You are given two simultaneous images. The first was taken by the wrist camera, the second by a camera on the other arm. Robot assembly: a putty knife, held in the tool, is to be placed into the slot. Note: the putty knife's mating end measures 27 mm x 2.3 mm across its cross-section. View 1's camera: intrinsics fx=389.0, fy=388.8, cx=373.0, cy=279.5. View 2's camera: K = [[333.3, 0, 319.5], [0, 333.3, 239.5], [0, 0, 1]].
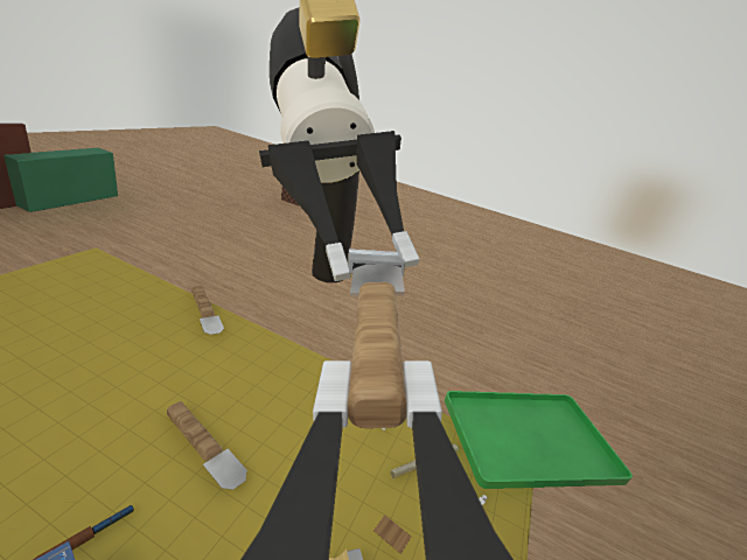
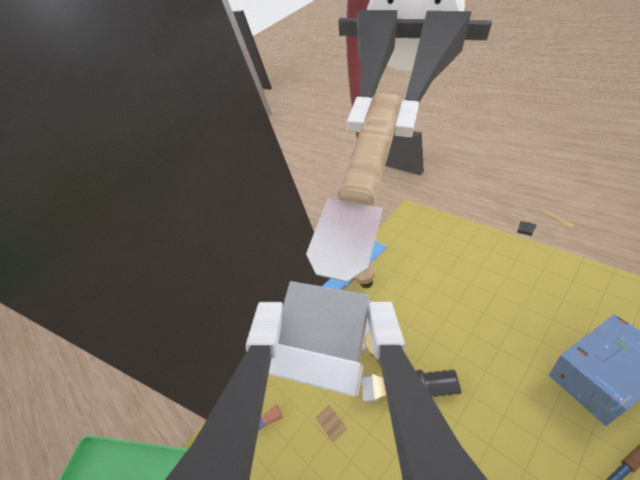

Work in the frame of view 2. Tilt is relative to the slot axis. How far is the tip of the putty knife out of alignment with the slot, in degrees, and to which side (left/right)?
4 degrees, left
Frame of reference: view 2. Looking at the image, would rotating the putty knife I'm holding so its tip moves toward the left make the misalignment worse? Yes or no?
Yes
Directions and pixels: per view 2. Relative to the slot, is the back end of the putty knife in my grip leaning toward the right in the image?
Yes
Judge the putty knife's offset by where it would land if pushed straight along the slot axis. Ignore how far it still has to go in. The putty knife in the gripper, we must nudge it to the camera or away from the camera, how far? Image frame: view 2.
Away from the camera, 2.5 mm.
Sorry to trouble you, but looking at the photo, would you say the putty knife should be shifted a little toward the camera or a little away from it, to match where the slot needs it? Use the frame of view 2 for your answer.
away
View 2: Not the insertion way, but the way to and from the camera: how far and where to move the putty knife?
2.5 mm farther from the camera
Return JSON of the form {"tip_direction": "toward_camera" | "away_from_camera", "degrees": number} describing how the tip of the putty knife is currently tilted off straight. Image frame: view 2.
{"tip_direction": "toward_camera", "degrees": 11}
